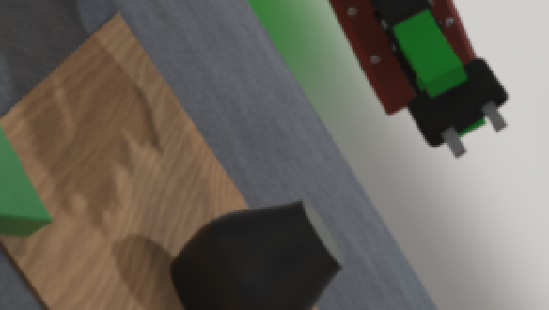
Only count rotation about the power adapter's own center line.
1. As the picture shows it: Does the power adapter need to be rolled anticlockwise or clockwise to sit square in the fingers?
clockwise
